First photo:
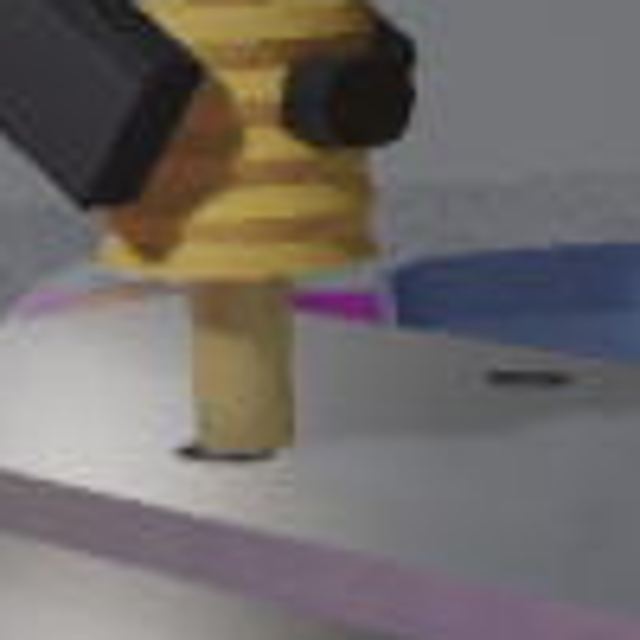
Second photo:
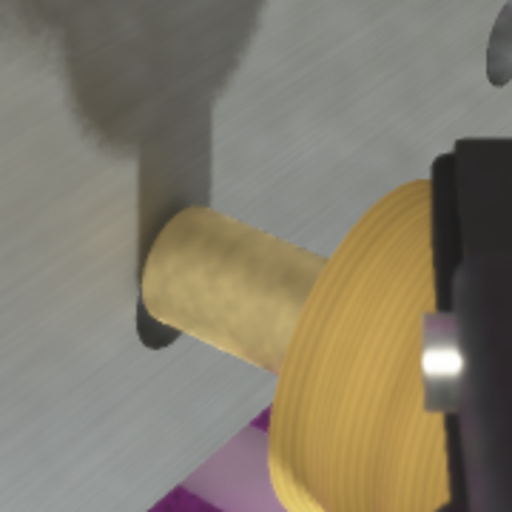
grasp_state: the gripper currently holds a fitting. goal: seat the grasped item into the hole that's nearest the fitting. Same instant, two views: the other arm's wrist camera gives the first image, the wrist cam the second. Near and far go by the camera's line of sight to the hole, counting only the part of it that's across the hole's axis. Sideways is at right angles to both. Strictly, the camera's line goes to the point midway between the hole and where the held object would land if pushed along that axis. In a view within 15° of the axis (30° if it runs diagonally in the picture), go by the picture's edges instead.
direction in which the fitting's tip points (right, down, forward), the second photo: [-0.84, -0.27, 0.48]
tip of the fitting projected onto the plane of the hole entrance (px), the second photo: (174, 259)
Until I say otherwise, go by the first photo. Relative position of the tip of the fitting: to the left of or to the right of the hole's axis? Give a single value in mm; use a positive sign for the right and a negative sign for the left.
2
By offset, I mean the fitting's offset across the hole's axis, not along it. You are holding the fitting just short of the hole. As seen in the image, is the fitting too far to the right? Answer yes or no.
Yes
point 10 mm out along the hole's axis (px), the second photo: (283, 334)
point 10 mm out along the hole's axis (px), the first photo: (225, 342)
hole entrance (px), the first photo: (224, 452)
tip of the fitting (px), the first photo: (244, 443)
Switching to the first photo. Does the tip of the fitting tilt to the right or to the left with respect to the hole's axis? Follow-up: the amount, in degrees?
right, 2°
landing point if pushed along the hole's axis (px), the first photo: (244, 447)
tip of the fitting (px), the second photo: (177, 260)
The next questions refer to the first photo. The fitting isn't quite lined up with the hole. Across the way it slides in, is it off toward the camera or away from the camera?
away
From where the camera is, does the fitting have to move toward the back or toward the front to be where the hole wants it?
front
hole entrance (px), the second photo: (173, 290)
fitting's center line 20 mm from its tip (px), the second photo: (402, 361)
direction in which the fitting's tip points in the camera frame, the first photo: [0.04, 0.99, 0.14]
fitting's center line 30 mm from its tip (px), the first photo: (233, 114)
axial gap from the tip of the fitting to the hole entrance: 0 mm
